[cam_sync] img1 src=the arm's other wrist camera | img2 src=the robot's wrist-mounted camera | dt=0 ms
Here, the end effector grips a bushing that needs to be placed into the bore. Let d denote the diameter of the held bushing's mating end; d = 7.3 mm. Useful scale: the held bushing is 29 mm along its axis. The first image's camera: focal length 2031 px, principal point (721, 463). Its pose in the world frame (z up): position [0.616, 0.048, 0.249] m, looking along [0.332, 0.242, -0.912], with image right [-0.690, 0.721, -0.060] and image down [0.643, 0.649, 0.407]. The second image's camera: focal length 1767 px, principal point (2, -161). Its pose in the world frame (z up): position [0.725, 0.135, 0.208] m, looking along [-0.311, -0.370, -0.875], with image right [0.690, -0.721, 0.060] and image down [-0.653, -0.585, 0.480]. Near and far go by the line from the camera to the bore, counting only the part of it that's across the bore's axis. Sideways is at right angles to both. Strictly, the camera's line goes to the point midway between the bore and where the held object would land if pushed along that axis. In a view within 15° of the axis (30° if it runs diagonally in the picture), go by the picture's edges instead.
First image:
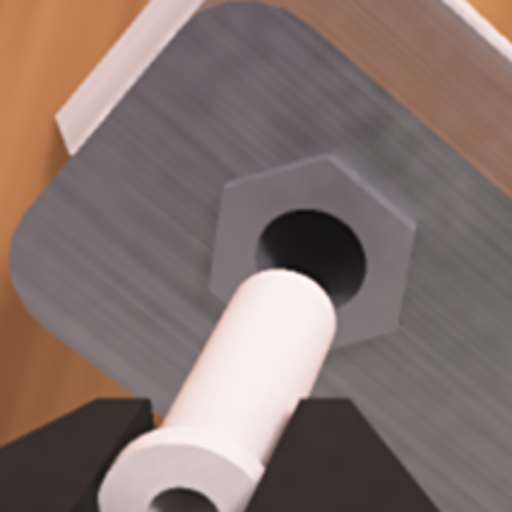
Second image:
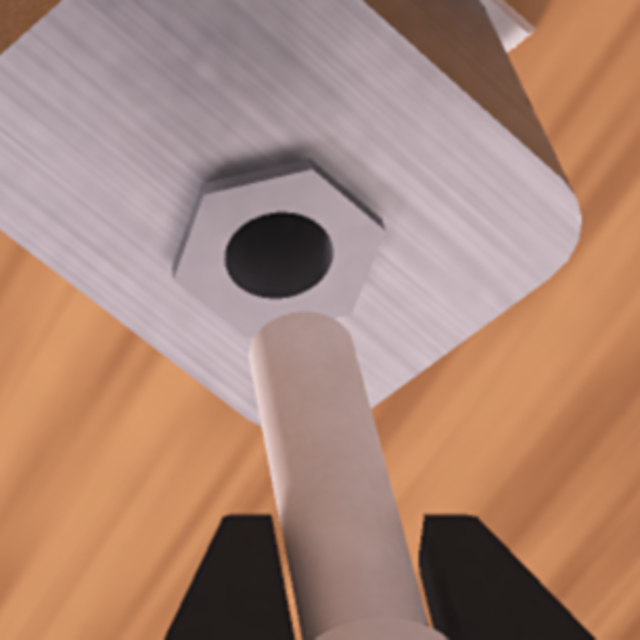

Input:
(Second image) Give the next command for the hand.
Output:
It's lined up and straight, so guide it straight in.
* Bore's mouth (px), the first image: (311, 261)
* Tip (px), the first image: (282, 319)
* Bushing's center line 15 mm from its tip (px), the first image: (235, 414)
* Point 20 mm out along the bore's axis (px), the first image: (255, 375)
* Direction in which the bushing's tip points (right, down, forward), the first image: [0.00, -0.46, 0.89]
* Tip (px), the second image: (301, 352)
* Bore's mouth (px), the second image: (278, 256)
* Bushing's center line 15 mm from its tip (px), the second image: (339, 519)
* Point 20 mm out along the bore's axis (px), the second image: (322, 453)
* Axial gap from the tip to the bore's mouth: 10.6 mm
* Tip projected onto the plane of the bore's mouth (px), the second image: (279, 255)
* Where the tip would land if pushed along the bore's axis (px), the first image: (310, 262)
